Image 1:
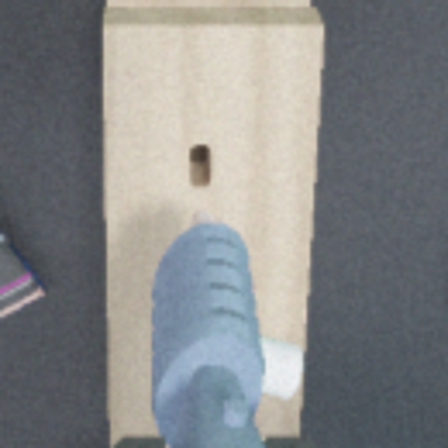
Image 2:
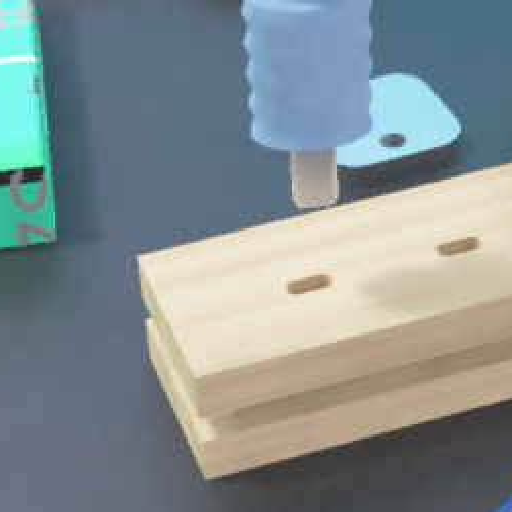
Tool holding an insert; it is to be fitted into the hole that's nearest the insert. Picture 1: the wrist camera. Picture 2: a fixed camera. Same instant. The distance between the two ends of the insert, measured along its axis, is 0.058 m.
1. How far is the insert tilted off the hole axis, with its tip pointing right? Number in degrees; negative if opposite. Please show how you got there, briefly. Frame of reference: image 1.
Tip at [197, 227]
20 mm back along its center line: [205, 350]
If it were straight, that would be at [207, 352]
The difference has a component of 1.9 px left
At about 11.65 px/mm, that's 1.9 / 11.65 = 0.2 mm
Its tail end leans asin(0.2 / 20) = 1° that way, so its tip points right
Final answer: 1

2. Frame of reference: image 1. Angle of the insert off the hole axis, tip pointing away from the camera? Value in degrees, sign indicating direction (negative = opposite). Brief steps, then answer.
If it were straight, the insert would be seen about 32° from end-on
It's seen about 31° from end-on
Its tail end leans 32 - 31 = 1° toward the camera, so its tip points away from the camera
Final answer: 1

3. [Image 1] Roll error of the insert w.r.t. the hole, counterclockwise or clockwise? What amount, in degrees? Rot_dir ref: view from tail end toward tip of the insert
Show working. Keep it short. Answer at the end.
Across its tip, its midline runs from [189, 225] to [204, 229]
Matched to the hole, that would run from [189, 227] to [204, 227]
So it's rolled about 16° clockwise
Final answer: clockwise, 16 degrees

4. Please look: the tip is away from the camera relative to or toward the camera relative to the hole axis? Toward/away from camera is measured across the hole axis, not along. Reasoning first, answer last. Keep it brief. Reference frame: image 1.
Image 1: tip at [197, 227], hole at [200, 166]
Image 2: tip at [315, 202], hole at [309, 284]
Let g be the gap along the axis, d the offset away from image 1's camera, and s the offset to the right in image 1
s ≈ -1.0 mm
In image 1 it looks 6.3 mm out along the axis: 0.47 g + 0.88 d + 0.01 s = 6.3
In image 2 it looks 9.1 mm out along the axis: 0.8 g + 0.24 d + 0.56 s = 9.1
Solving: g = 11.8 mm, d = 0.9 mm
Final answer: away
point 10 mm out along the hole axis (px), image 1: [204, 211]
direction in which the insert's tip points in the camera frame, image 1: [0.01, -0.32, 0.95]
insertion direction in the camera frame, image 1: [0.00, -0.32, 0.95]
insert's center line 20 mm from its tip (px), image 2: [308, 42]
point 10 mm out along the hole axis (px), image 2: [306, 213]
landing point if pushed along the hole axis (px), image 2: [318, 286]
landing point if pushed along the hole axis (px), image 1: [192, 172]

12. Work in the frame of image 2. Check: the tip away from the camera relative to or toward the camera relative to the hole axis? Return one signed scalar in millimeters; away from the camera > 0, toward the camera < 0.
-0.6
